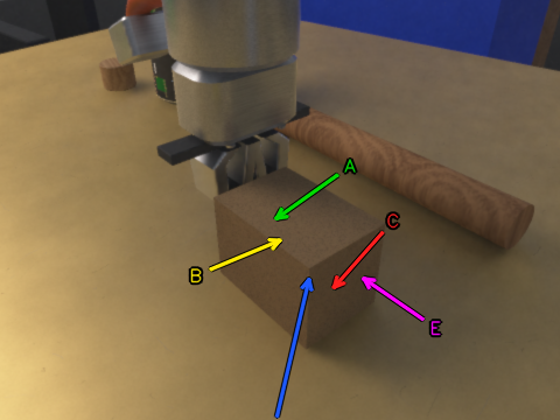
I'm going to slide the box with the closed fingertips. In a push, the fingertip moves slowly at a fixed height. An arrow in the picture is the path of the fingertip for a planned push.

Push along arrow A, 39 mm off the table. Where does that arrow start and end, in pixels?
From (337, 175) to (276, 218)

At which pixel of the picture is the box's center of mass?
(295, 250)

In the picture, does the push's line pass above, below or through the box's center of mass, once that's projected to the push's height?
Above it

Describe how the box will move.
It slides, and turns counterclockwise by about 25° (seen from above).
